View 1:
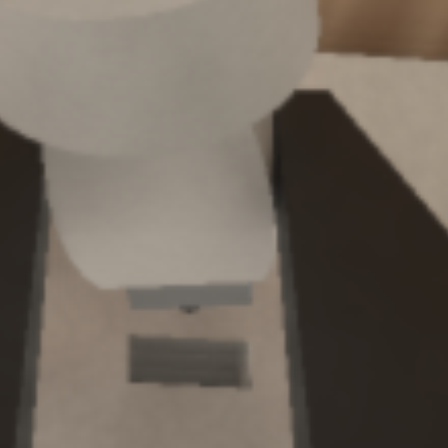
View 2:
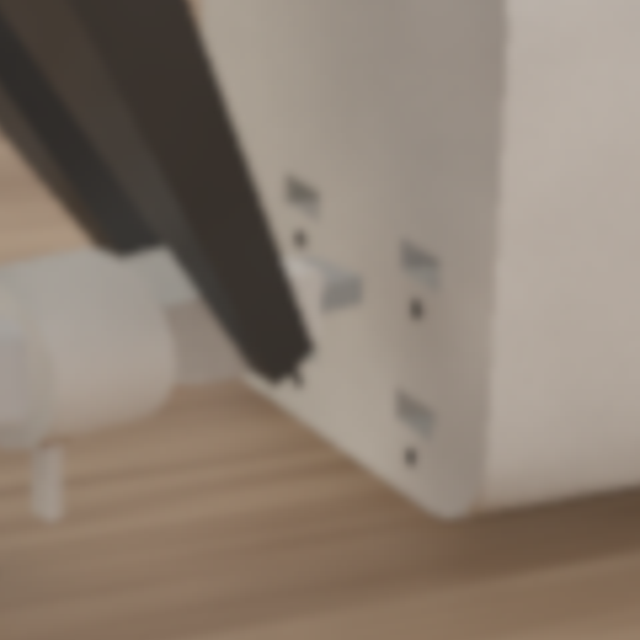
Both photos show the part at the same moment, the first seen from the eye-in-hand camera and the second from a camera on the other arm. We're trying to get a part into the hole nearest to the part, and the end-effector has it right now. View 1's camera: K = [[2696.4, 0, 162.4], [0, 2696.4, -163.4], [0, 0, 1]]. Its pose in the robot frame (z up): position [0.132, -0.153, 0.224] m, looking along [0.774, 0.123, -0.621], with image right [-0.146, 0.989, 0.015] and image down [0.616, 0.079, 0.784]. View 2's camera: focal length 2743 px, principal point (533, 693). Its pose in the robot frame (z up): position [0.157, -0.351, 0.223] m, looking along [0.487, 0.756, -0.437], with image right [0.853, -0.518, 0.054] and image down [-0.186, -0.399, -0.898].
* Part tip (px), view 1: (192, 287)
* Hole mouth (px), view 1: (190, 361)
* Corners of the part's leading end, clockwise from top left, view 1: (132, 270), (252, 264), (253, 305), (131, 311)
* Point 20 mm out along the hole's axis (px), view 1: (243, 199)
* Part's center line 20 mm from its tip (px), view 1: (155, 111)
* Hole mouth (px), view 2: (419, 265)
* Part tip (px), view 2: (337, 279)
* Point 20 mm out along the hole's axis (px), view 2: (232, 288)
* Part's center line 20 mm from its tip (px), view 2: (172, 318)
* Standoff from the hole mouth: 10 mm
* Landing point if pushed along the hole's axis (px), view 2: (426, 267)
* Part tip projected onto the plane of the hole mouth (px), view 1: (168, 362)
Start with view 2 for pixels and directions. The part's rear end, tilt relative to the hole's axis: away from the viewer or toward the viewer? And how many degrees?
14° toward
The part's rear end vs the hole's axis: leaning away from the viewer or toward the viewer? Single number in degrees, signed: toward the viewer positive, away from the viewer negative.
+14
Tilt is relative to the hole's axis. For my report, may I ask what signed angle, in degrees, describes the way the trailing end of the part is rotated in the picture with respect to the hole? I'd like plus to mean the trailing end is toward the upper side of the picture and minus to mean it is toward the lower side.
-5°
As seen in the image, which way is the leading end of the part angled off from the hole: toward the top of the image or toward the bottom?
top
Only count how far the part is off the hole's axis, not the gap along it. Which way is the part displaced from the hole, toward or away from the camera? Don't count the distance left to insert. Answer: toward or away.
toward
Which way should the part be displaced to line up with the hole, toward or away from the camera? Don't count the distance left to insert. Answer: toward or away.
away
